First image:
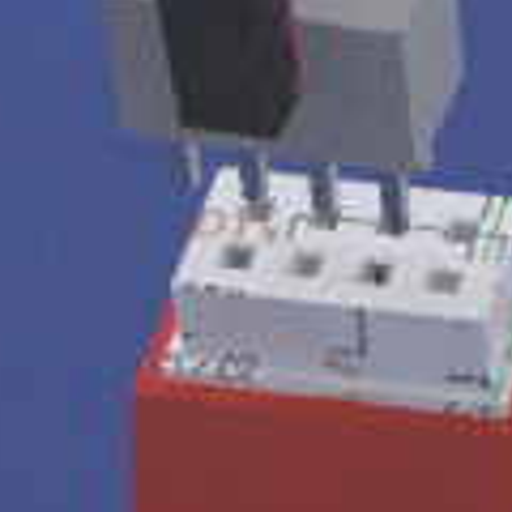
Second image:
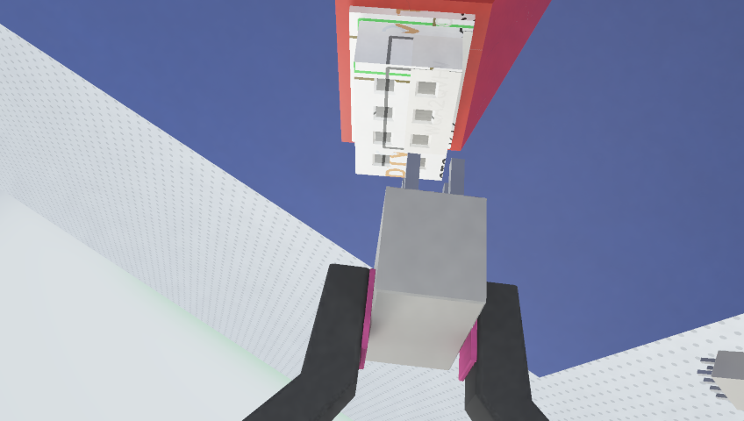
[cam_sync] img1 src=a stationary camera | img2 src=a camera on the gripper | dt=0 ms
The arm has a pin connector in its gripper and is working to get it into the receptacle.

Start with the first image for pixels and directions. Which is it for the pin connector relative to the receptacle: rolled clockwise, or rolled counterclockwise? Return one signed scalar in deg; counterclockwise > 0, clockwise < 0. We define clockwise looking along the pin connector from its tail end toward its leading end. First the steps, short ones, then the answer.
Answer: Across its leading end, its midline runs from (189, 158) to (418, 192)
Matched to the receptacle, that would run from (187, 162) to (420, 188)
So it's rolled about 3° clockwise
So: -3
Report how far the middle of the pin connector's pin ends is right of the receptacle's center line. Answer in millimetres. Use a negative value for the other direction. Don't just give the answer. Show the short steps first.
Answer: Leading end at (302, 175), receptacle at (350, 243)
Gap along the axis ≈ 14.8 mm
Pushed straight in, it lands at (316, 275)
Its miss has a component of 37.4 px left
Scale that way ≈ 8.99 px/mm
Offset = 37.4 / 8.99 = 4.2 mm
So: -4.2
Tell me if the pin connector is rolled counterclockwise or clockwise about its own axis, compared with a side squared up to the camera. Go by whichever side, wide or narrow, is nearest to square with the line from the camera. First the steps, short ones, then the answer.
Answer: Across its leading end, its midline runs from (189, 158) to (418, 192)
Square to the camera, that would run from (182, 190) to (423, 160)
So it's rolled about 23° clockwise
So: clockwise
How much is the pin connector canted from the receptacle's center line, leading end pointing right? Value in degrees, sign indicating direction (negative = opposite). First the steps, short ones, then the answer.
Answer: Leading end at (302, 175)
10 mm back along its center line: (294, 104)
If it were straight, that would be at (293, 105)
The difference has a component of 1.0 px right
At about 9.31 px/mm, that's 1.0 / 9.31 = 0.1 mm
Its tail end leans asin(0.1 / 10) = 1° that way, so its leading end points left
So: -1
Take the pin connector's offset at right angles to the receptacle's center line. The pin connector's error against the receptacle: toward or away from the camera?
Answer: Toward
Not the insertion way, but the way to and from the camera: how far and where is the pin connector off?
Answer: 4.6 mm too close to the camera
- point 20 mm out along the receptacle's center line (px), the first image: (332, 106)
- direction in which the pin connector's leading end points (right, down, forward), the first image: [0.09, 0.68, 0.73]
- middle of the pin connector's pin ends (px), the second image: (426, 195)
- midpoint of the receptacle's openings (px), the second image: (402, 127)
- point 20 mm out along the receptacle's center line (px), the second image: (396, 209)
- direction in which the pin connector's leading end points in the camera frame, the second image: [0.10, -0.84, 0.53]
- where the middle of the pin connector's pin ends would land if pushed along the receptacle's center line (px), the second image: (429, 137)
